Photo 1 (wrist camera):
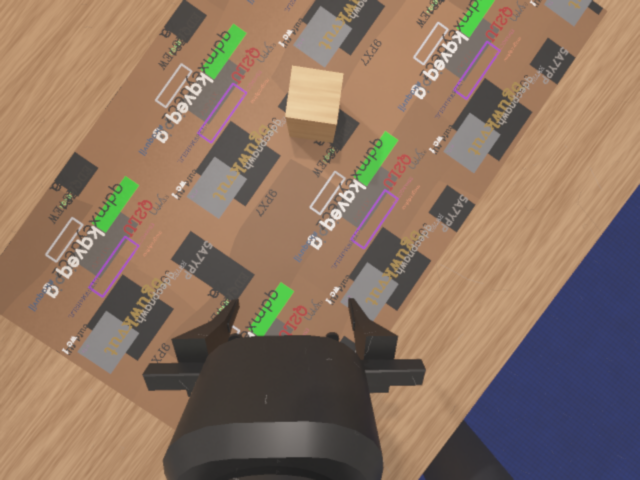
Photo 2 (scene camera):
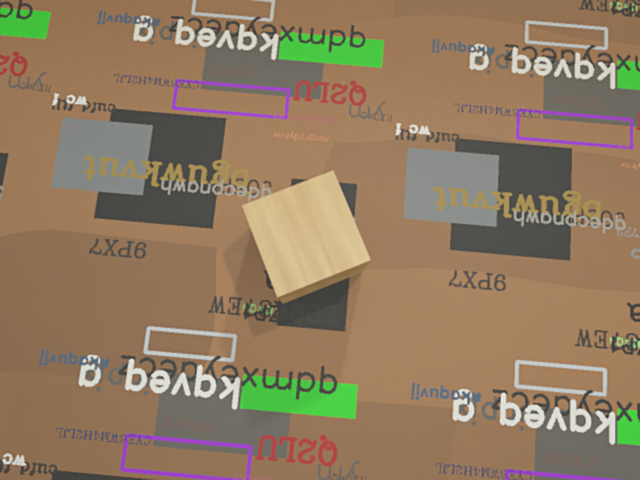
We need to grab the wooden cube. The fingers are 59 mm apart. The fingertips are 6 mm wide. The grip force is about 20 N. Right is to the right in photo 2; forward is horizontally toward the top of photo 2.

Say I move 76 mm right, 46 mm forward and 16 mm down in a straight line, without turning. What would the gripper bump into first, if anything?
Nothing
